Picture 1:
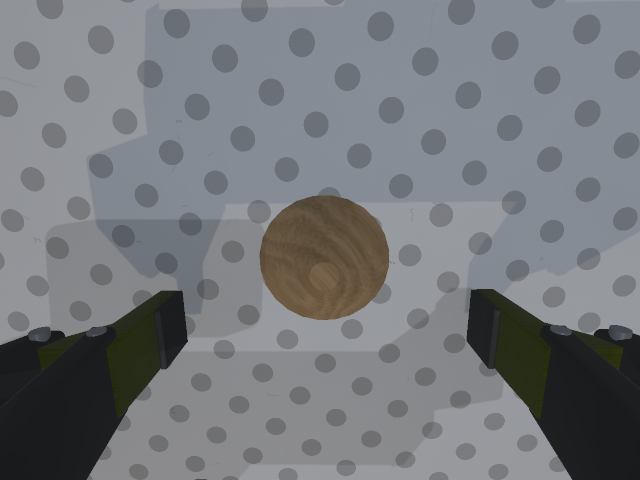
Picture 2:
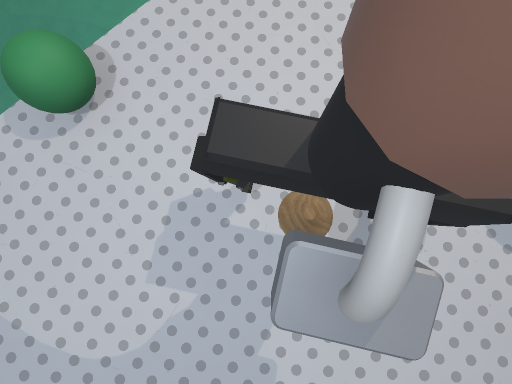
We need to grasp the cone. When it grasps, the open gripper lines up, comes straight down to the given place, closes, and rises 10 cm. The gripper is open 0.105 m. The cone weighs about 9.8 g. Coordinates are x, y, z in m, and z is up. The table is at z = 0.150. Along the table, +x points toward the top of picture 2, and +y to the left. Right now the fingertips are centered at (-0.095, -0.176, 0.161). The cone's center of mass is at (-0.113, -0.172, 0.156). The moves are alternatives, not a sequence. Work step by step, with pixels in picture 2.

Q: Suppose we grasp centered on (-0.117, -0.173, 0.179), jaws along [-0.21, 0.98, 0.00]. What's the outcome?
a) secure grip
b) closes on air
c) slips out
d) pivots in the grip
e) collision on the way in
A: Open fingertips: (249, 231) and (373, 204)
Their height above the table: 0.029 m
Way in: clear.
Between the pads: nothing. They close 0.009 m short of it.
Answer: b

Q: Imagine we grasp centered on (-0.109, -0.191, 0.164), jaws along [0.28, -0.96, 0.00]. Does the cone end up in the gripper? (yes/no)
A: Open fingertips: (271, 226) and (385, 192)
Their height above the table: 0.014 m
Way in: clear.
The fingers overlap it by 0.006 m from their tips.
They meet a corner or a slope.
That's too steep for friction to hold.
Answer: no
